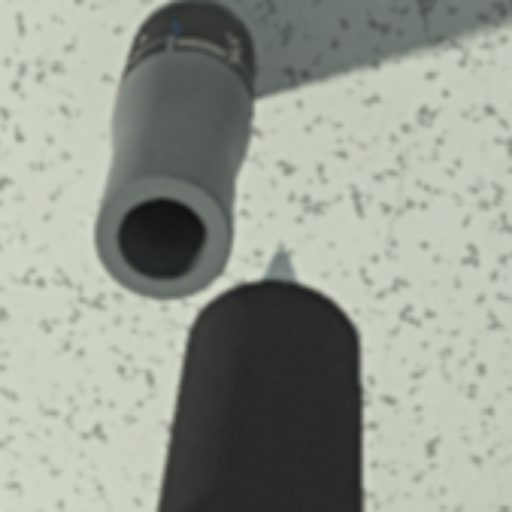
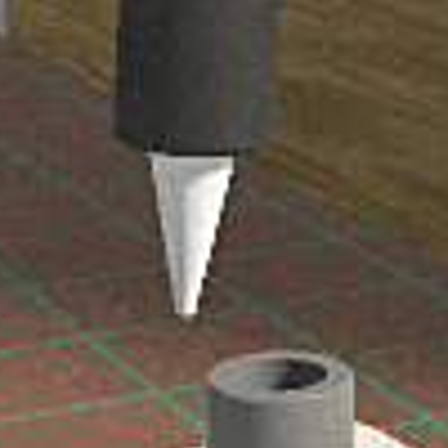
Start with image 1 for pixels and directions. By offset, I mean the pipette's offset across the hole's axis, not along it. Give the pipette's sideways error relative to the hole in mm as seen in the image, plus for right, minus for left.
+16.1 mm

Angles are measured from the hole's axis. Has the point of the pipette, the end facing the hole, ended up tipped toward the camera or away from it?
Toward the camera

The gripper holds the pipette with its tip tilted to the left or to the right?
The tip is tilted to the right.
